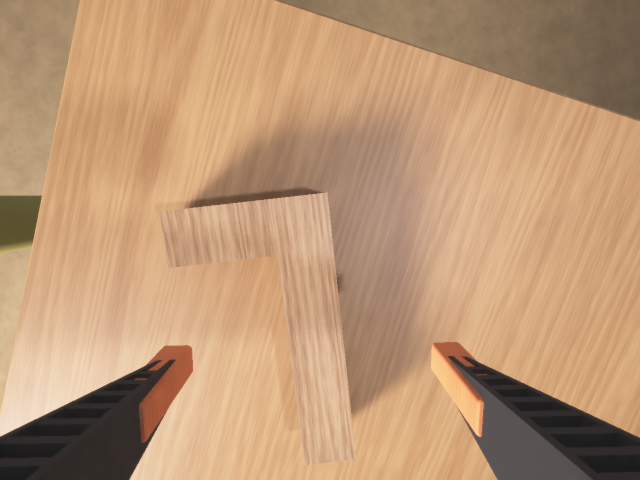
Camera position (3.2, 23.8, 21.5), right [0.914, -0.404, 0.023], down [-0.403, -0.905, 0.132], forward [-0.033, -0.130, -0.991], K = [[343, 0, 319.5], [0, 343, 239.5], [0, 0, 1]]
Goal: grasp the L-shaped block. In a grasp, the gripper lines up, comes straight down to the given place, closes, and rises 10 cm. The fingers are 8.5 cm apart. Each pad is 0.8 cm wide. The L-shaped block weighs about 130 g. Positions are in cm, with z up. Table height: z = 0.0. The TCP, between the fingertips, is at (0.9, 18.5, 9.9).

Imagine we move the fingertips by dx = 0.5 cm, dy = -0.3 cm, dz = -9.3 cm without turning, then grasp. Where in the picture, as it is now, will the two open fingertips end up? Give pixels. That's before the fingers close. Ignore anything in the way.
(253, 288) and (388, 287)

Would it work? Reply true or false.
true
